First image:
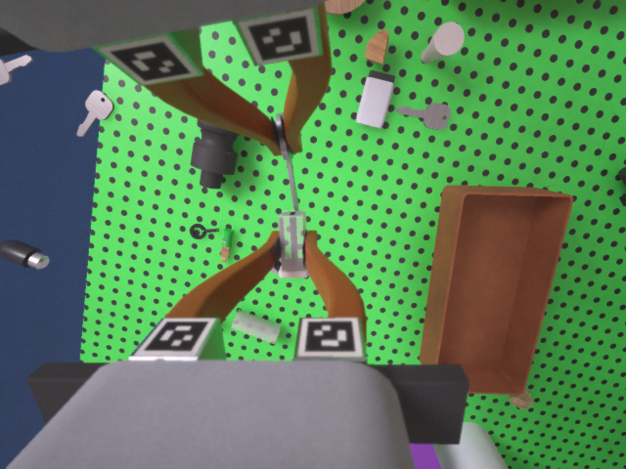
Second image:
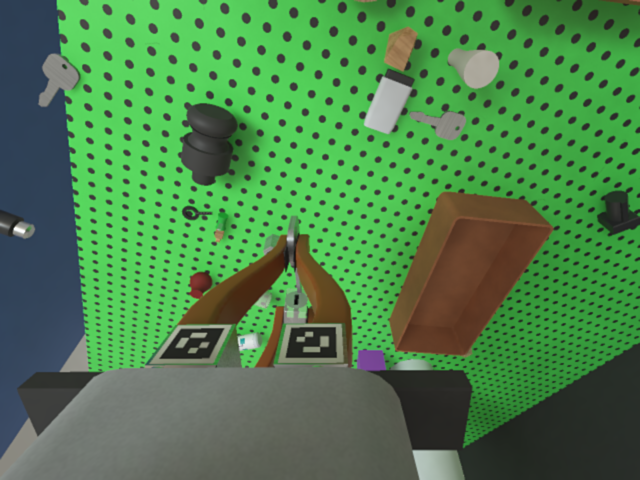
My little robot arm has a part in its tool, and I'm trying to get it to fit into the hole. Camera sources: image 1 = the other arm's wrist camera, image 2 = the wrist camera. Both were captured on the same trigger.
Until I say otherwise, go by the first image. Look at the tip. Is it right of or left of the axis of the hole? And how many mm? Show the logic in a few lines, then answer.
Tip at [297, 210], hole at [292, 213]
Gap along the axis ≈ 0.3 mm
Pushed straight in, it lands at [297, 211]
Its miss has a component of 4.5 px right
Scale that way ≈ 1.83 px/mm
Offset = 4.5 / 1.83 = 2.5 mm
Final answer: right, 2.5 mm

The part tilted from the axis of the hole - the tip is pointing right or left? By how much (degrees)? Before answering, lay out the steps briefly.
Tip at [297, 210]
50 mm back along its center line: [282, 116]
If it were straight, that would be at [292, 115]
The difference has a component of 10.4 px left
At about 1.95 px/mm, that's 10.4 / 1.95 = 5.3 mm
Its back end leans asin(5.3 / 50) = 6° that way, so its tip points right
Final answer: right, 6°

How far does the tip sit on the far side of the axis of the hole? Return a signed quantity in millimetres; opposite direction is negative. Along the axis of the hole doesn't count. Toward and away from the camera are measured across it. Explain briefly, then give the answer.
The first image: tip at [297, 210], hole at [292, 213]
The second image: tip at [300, 291], hole at [296, 299]
Let g be the gap along the axis, d the offset away from the first image's camera, and s the offset to the right in the first image
s ≈ 2.5 mm
In the first image it looks 1.4 mm out along the axis: 0.98 g + 0.2 d = 1.4
In the second image it looks 4.7 mm out along the axis: 0.67 g + 0.74 d + 0.05 s = 4.7
Solving: g = 0.2 mm, d = 6.0 mm
Final answer: +6.0

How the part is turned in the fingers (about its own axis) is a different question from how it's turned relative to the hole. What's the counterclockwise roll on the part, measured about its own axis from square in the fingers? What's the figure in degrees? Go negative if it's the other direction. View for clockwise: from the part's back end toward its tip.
-2

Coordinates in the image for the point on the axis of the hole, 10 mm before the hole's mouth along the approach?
[291, 195]

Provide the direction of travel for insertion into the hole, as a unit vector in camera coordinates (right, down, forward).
[0.03, 0.96, 0.27]

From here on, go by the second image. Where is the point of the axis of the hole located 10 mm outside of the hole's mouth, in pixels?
[296, 287]

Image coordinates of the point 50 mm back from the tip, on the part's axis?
[292, 224]

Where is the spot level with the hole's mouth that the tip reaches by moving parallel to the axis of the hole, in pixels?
[300, 292]

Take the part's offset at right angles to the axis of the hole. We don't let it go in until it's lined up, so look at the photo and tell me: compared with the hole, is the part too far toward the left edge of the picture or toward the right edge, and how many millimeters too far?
Toward the right edge, 2.0 mm

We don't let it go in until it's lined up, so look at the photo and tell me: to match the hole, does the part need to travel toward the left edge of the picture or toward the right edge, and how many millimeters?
Toward the left edge, 2.0 mm
